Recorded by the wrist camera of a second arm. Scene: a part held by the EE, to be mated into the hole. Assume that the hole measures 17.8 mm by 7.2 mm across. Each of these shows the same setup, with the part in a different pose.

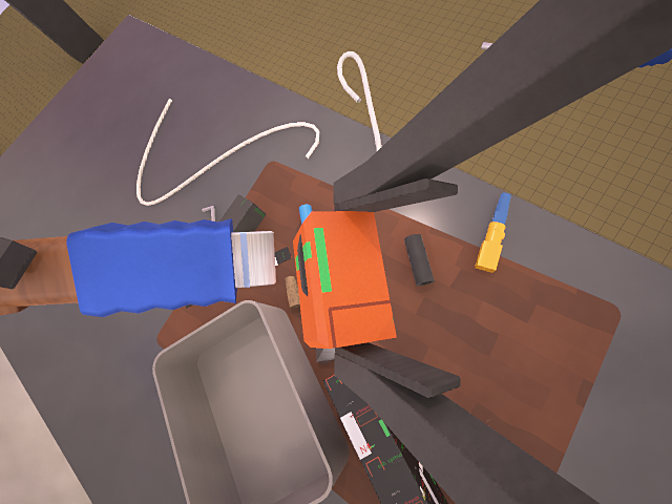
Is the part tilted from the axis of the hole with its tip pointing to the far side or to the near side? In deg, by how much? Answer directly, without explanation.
Near side, 3°

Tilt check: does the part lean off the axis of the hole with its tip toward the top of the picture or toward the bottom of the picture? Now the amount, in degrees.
0°

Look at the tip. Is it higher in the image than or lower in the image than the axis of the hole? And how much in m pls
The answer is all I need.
Higher, 0.0040 m
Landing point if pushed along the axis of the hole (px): [294, 254]
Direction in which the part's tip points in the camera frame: [0.96, -0.06, 0.27]

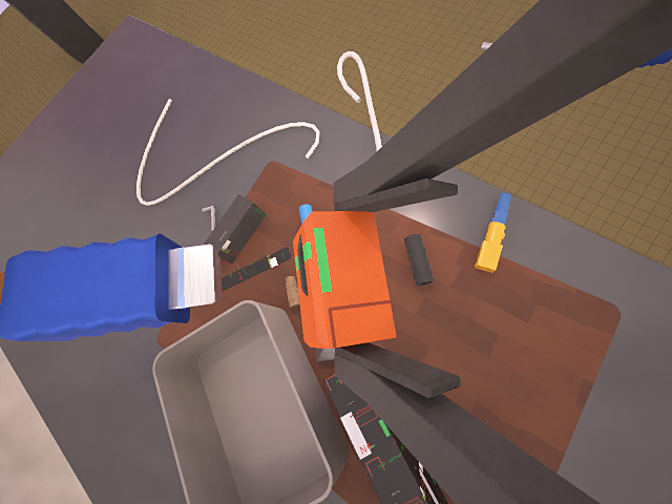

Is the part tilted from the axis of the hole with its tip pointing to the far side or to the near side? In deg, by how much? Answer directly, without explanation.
Near side, 15°

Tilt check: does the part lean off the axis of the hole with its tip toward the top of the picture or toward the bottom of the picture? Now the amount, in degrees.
Up, 4°

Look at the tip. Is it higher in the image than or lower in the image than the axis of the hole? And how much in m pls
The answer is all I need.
Lower, 0.0004 m
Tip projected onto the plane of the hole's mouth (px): [298, 268]
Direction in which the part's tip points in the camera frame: [0.99, -0.13, 0.07]

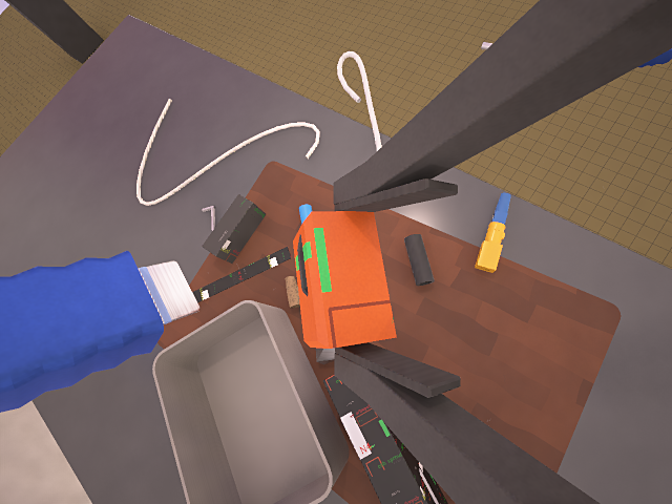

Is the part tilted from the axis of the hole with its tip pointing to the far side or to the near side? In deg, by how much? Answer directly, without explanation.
Far side, 31°

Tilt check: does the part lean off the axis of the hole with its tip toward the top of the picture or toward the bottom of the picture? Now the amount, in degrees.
Up, 11°

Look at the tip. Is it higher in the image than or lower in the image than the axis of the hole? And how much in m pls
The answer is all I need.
Lower, 0.0039 m
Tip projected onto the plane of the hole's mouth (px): [296, 279]
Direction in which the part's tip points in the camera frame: [0.62, -0.21, 0.76]
